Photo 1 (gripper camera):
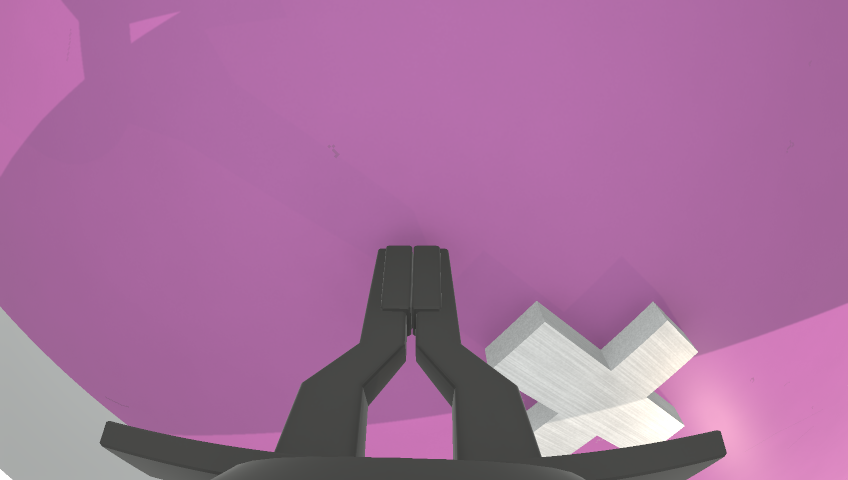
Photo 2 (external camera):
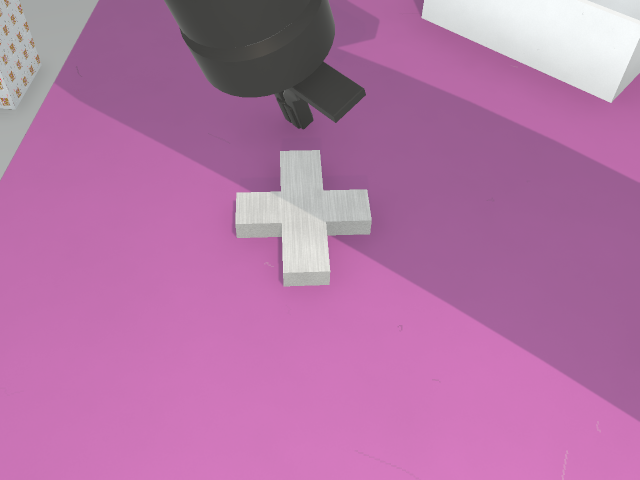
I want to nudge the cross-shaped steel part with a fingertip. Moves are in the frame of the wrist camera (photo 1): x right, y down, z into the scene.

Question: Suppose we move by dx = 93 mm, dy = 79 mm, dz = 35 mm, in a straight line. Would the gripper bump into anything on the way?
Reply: Yes

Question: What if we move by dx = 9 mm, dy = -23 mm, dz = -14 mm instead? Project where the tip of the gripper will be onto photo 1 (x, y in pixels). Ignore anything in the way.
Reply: (450, 165)

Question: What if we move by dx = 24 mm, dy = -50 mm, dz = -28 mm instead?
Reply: (518, 36)
